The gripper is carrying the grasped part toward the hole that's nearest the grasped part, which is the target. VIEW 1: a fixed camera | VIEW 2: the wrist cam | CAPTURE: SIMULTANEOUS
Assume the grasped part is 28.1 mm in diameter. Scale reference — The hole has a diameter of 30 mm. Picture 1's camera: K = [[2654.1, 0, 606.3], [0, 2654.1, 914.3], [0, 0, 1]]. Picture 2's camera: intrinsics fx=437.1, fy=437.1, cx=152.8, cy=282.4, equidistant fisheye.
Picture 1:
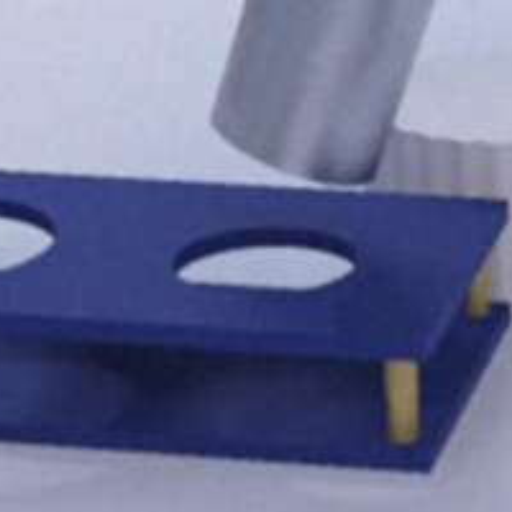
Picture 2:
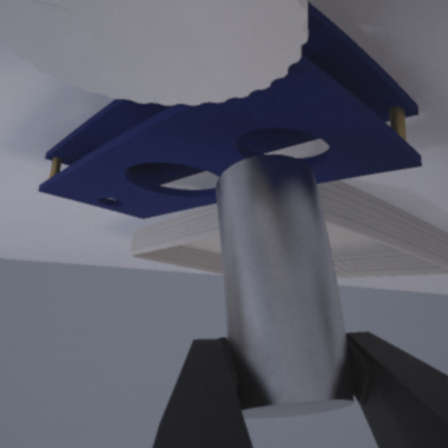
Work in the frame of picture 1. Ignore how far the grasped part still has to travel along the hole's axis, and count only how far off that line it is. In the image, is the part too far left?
No
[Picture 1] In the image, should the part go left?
Yes
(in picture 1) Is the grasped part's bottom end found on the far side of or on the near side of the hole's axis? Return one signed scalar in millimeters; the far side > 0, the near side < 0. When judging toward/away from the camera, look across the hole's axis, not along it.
+8.2
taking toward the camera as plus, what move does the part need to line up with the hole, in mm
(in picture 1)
+8.2 mm
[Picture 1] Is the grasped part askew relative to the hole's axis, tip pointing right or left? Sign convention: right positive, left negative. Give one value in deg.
-21
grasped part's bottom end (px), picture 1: (293, 145)
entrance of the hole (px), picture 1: (265, 258)
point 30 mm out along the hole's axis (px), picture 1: (251, 71)
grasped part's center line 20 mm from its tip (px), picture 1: (331, 27)
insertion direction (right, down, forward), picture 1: [0.00, 0.83, 0.56]
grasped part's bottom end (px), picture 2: (265, 186)
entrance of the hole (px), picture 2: (282, 149)
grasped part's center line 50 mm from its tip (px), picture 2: (289, 365)
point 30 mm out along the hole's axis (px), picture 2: (275, 244)
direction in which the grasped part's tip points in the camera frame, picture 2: [0.00, -0.91, 0.40]
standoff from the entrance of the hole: 15.7 mm
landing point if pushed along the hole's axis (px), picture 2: (269, 136)
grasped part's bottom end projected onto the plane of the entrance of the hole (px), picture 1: (299, 239)
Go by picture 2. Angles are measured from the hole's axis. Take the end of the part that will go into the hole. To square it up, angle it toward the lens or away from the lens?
Toward the lens
